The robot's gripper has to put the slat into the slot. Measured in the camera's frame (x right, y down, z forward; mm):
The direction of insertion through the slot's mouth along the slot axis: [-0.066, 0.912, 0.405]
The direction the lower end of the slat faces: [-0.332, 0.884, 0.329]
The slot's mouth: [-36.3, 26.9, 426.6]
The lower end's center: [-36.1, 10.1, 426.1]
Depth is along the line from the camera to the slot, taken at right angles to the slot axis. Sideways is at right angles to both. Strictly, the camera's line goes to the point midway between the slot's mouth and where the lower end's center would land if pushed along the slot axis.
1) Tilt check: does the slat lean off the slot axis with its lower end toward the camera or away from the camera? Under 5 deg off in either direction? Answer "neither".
neither

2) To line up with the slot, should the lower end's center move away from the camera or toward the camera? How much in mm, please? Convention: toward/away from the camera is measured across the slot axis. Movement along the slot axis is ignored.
6.4 mm toward

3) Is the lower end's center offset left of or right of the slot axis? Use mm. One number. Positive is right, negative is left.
-0.4

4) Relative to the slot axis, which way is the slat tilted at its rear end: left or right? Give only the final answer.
Right
